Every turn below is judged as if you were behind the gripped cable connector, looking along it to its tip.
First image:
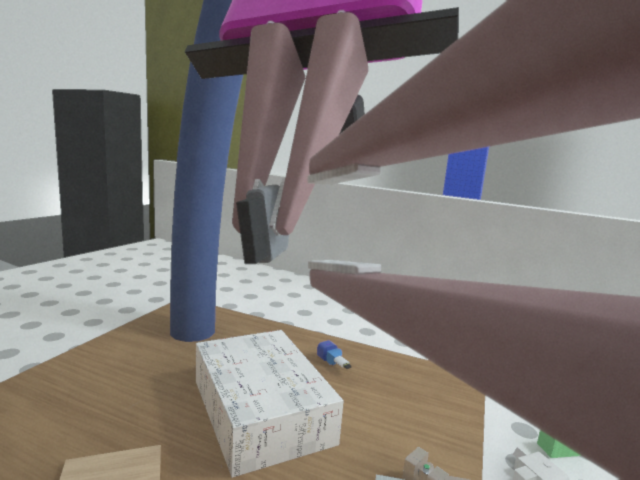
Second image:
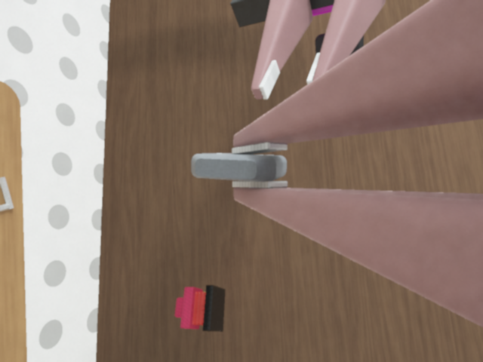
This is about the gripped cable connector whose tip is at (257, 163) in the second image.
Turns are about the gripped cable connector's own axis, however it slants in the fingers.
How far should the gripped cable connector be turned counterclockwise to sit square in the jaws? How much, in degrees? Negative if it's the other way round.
+4
